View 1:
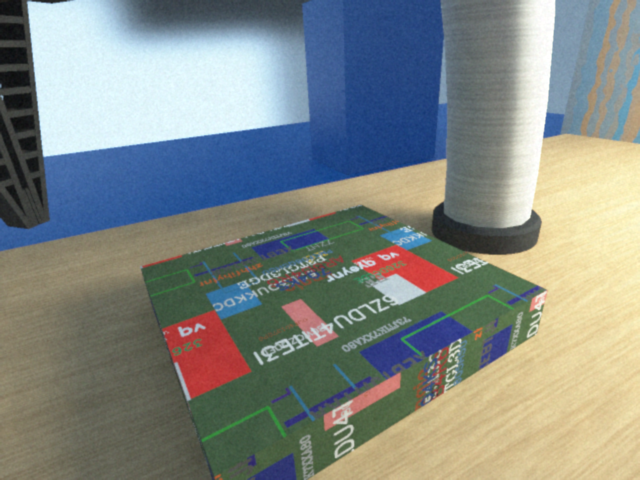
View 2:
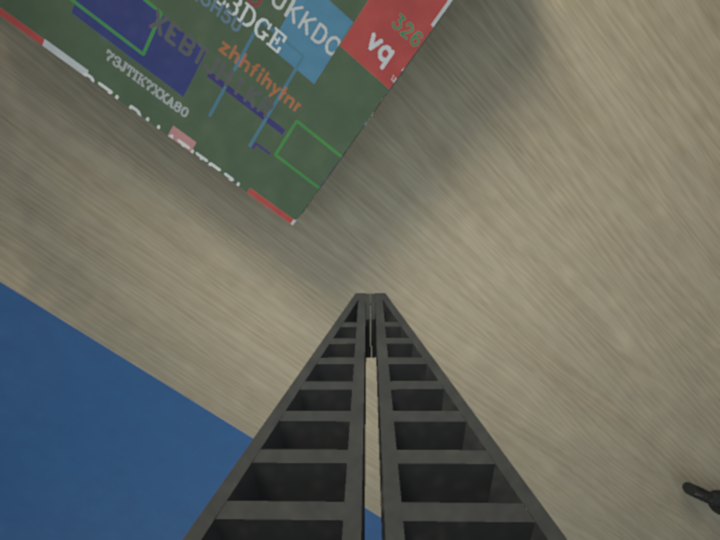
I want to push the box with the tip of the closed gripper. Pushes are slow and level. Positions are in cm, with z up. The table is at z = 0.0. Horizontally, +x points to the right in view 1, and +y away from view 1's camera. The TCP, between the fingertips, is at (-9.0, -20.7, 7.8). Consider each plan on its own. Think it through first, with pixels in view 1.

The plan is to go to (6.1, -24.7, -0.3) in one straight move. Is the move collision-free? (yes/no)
Path of the gripper's tip: (29, 223) to (305, 374)
Height above the table: 7.8 cm to -0.3 cm
After 10.1 cm, a finger hits the box at (197, 313).
Answer: no

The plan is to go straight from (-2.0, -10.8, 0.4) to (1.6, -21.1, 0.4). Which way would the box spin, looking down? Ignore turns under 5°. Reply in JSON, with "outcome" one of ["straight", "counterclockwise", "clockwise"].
Center of mass: (323, 297)
Path: (217, 251) to (235, 324)
Looking along the push, its line passes 5.6 cm right of the center of mass.
Pushing on the right turns it counterclockwise.
Answer: {"outcome": "counterclockwise"}
